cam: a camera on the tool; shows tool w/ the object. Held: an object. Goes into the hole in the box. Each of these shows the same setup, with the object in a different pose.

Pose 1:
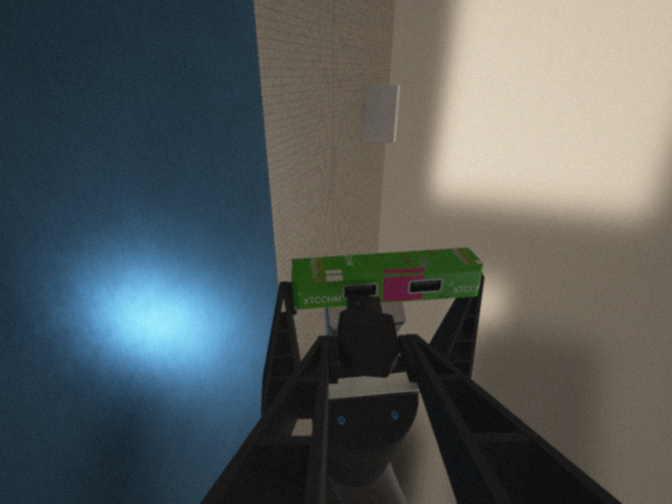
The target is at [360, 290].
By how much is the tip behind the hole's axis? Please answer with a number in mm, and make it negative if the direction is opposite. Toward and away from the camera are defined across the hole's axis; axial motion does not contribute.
0.0

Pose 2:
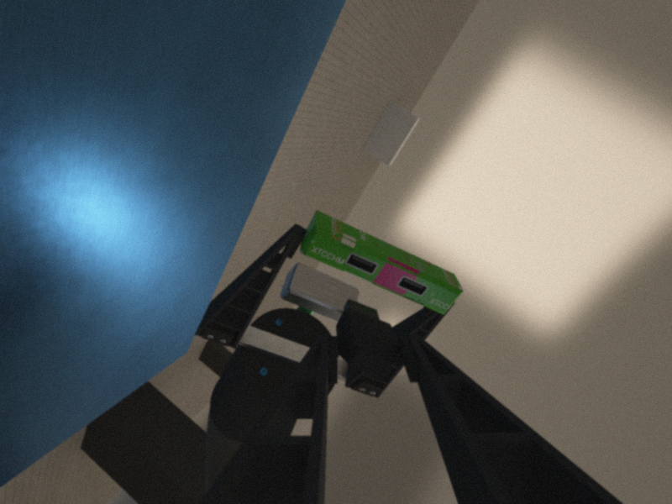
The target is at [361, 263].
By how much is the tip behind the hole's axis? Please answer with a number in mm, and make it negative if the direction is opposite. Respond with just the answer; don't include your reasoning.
4.7

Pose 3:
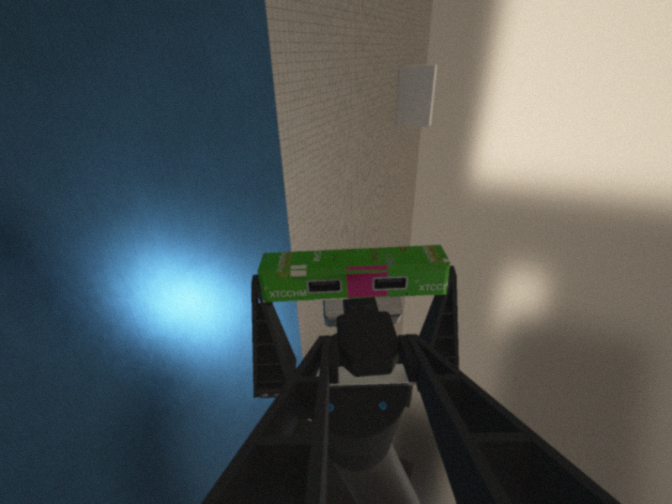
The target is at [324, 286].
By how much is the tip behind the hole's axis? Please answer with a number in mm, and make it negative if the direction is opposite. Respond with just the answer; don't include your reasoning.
1.4
